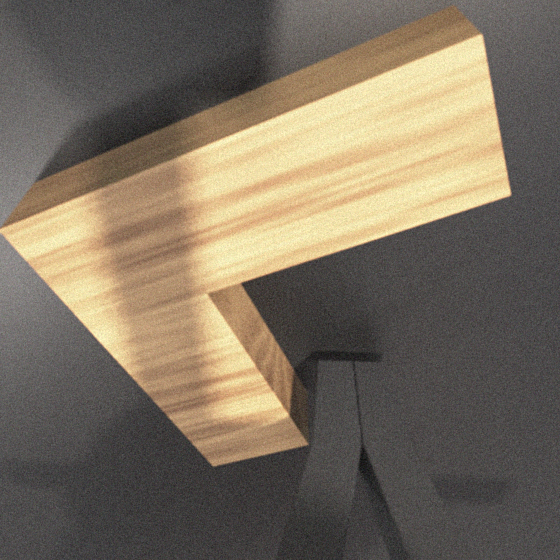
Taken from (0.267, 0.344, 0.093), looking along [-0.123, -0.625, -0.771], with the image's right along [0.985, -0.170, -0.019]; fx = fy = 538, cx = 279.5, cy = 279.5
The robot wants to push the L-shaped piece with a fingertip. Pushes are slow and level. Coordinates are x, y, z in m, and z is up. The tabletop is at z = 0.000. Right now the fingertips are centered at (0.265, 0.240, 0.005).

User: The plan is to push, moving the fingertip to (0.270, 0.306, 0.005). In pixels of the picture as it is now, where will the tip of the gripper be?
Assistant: (344, 122)

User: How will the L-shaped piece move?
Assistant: It slides, and turns counterclockwise by about 25° (seen from above).

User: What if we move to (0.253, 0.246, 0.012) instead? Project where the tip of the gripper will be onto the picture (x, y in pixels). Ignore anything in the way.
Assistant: (299, 388)

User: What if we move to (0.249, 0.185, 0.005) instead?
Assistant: (313, 493)
